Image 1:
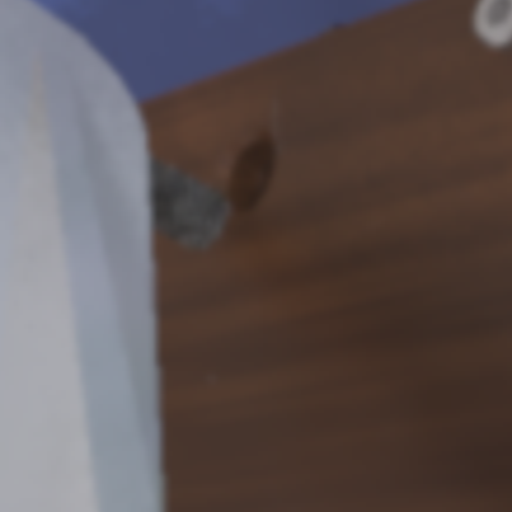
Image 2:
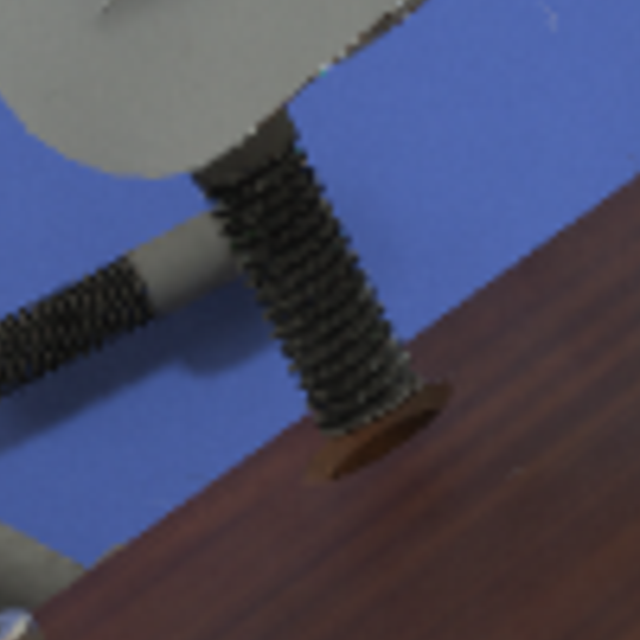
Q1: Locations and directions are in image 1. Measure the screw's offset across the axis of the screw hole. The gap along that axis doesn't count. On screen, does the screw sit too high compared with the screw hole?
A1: No
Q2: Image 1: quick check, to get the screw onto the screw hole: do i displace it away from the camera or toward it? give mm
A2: away from the camera, 1.2 mm
